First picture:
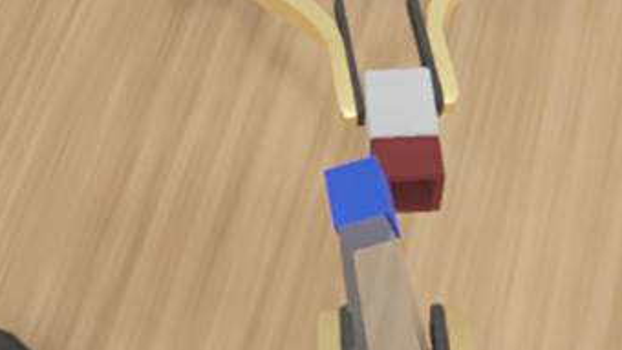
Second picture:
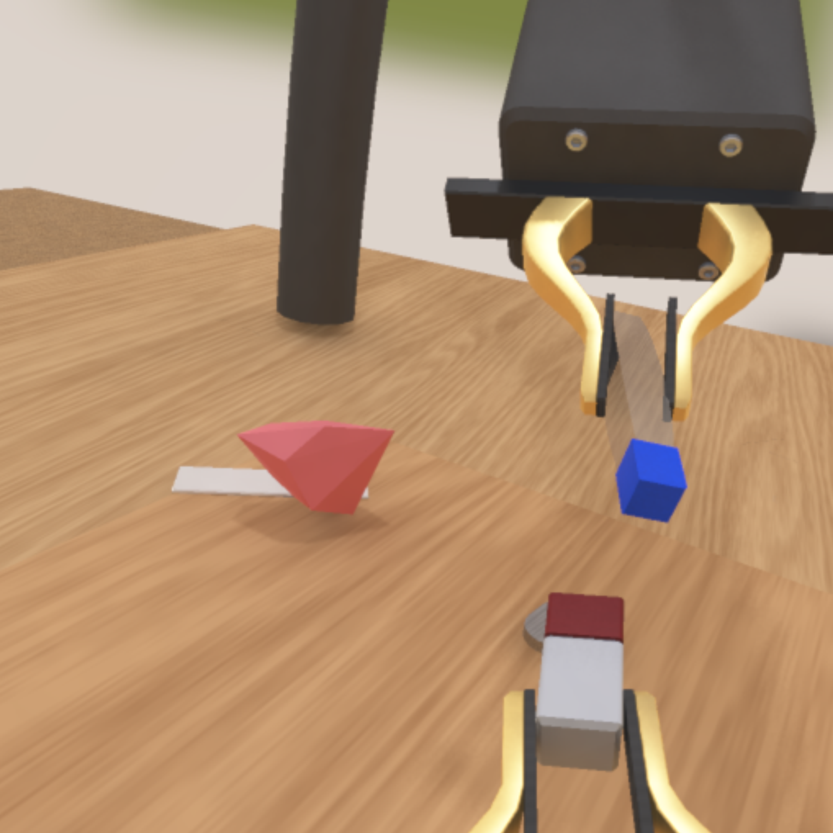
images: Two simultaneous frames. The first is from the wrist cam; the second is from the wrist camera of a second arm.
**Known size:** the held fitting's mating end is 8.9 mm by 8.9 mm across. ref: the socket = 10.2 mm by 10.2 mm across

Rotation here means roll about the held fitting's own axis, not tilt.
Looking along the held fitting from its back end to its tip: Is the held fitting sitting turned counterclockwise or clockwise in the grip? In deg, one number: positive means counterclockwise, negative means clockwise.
16

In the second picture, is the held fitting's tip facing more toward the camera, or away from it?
Toward

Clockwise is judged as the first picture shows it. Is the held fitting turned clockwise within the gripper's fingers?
No
